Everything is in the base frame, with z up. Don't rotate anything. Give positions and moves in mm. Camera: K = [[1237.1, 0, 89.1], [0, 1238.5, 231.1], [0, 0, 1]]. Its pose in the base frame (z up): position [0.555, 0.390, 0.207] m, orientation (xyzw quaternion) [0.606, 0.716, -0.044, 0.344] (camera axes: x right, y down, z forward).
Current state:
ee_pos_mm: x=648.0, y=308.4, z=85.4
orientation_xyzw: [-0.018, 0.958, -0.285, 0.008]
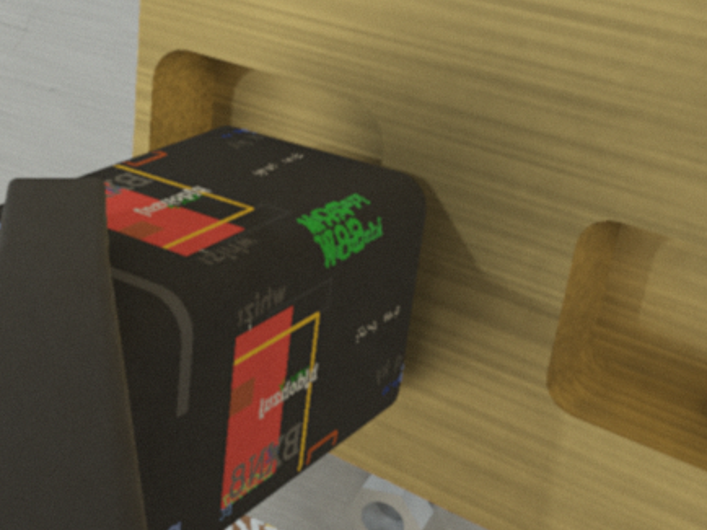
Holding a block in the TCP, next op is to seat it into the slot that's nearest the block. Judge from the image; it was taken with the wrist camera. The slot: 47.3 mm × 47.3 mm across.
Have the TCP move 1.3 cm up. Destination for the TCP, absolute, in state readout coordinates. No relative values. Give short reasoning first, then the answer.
Now at x=648.0, y=308.4, z=85.4
Move by x=0.0, y=0.0, z=13.0
x: 648.0 + 0.0 = 648.0
y: 308.4 + 0.0 = 308.4
z: 85.4 + 13.0 = 98.4
Answer: x=648.0, y=308.4, z=98.4
